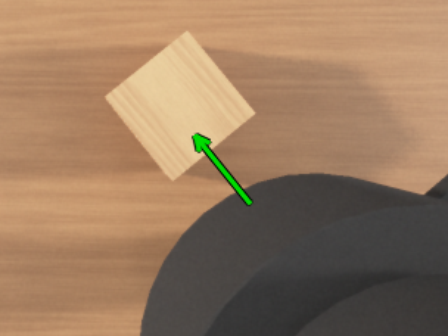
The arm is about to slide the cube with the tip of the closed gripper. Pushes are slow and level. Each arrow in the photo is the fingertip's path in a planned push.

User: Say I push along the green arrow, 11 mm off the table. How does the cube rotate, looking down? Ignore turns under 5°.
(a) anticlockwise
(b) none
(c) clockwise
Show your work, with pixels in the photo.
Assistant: The push goes from (249, 202) to (196, 136).
In the photo, it goes mostly up.
The center of mass is at (174, 105).
The push's line passes through the center of mass.
Pushing up, through the center of mass, slides it with almost no turn.
Answer: b
